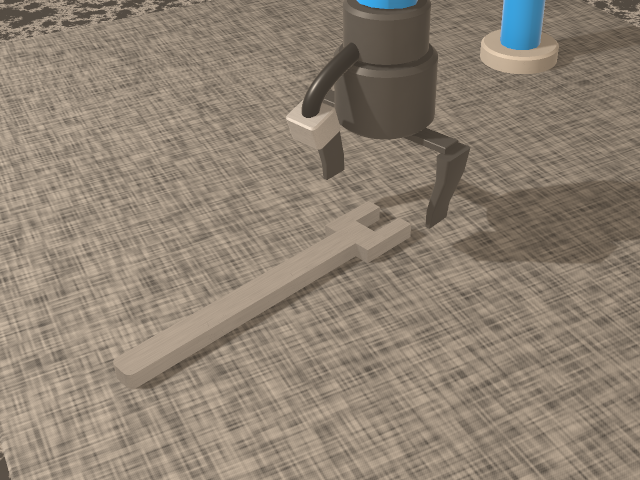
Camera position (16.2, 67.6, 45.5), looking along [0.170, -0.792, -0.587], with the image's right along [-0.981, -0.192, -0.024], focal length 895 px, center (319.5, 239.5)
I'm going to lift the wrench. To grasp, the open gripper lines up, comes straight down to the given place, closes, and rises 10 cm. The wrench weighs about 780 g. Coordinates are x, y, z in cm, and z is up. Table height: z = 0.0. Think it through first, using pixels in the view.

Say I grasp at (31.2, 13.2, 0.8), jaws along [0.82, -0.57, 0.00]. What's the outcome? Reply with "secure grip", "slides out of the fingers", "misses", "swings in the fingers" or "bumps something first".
Open fingertips: (237, 253) and (328, 311)
Their height above the table: 0.8 cm
Way in: clear.
The fingers overlap it by 0.6 cm from their tips.
Width at the pads: 2.3 cm
Once gripped, the pads press on it head-on.
Weight: about 780 g
Center of mass: (281, 281), 0.1 cm horizontally from the middle of where it's gripped
The pads can hold that.
Answer: secure grip
